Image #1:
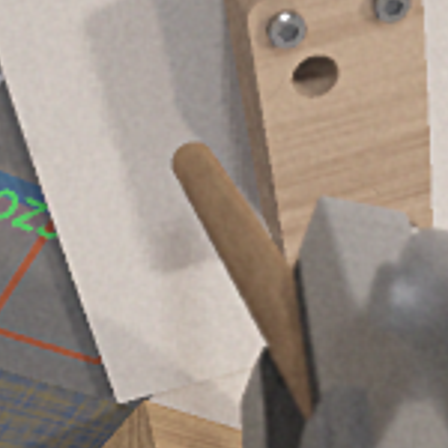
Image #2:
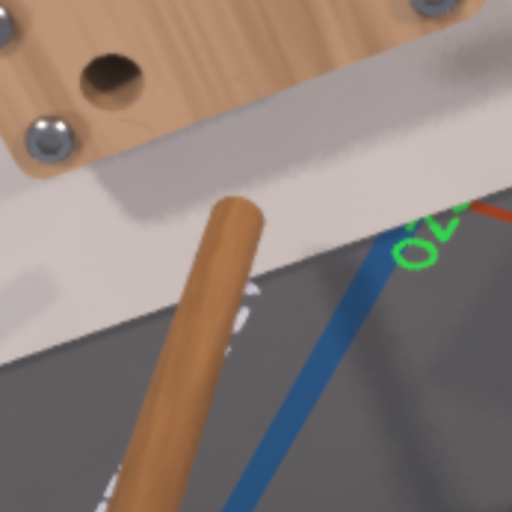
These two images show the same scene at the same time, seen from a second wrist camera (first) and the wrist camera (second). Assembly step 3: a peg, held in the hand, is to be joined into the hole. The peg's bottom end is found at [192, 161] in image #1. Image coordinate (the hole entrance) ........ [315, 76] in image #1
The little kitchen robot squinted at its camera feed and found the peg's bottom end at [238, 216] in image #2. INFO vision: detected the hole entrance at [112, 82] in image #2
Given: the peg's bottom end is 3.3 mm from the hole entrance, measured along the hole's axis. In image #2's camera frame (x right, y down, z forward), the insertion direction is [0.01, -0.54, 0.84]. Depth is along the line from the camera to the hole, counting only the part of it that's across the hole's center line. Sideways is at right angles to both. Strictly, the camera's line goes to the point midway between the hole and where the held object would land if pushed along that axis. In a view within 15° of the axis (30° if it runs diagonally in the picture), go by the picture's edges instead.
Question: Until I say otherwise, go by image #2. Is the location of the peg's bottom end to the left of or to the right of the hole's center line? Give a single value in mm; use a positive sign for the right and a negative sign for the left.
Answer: 14
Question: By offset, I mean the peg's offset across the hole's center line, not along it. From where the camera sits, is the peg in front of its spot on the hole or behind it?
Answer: behind
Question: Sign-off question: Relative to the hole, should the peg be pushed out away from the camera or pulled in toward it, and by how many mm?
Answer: In toward the camera, 18 mm
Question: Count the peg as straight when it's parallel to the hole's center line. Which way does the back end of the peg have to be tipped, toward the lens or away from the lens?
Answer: Toward the lens
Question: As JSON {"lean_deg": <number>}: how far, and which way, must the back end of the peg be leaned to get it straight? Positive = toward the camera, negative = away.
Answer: {"lean_deg": 3}
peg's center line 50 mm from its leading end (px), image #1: [280, 307]
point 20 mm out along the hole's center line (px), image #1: [358, 148]
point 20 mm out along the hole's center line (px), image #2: [111, 174]
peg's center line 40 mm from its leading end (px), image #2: [159, 458]
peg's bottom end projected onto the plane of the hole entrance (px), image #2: [236, 201]
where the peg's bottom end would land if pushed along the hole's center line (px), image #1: [188, 150]
